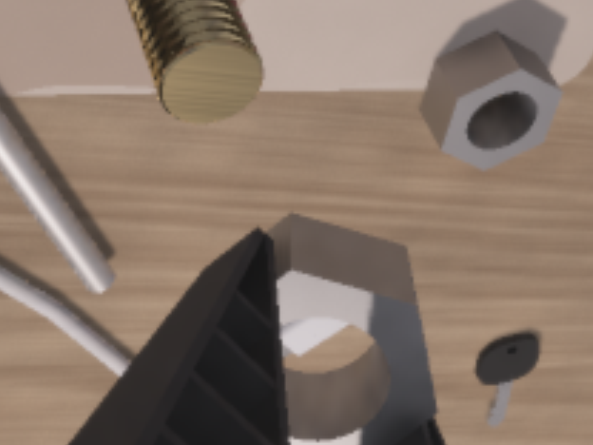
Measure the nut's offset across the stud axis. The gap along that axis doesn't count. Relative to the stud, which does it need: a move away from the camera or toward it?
toward

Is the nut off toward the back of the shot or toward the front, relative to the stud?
Toward the back

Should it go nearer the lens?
Yes

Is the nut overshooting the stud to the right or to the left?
right

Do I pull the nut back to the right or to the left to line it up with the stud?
left

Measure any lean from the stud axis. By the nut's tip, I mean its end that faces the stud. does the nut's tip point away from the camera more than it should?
yes

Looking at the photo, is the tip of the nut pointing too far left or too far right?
It's pointing too far right.
